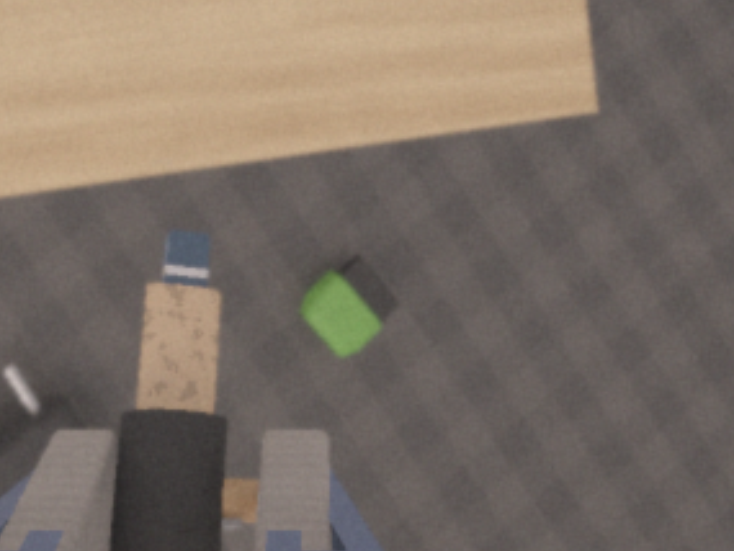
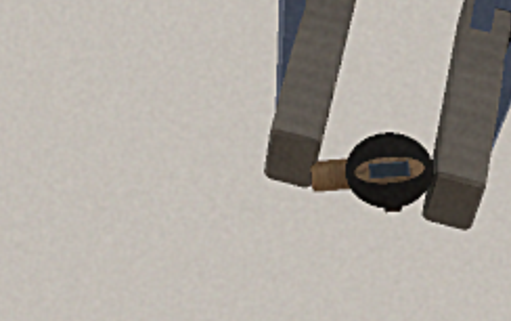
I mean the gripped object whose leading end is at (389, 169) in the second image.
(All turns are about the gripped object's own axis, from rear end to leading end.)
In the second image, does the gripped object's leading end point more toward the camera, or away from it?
toward
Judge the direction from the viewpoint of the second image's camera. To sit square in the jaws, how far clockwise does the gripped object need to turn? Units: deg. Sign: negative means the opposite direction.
19
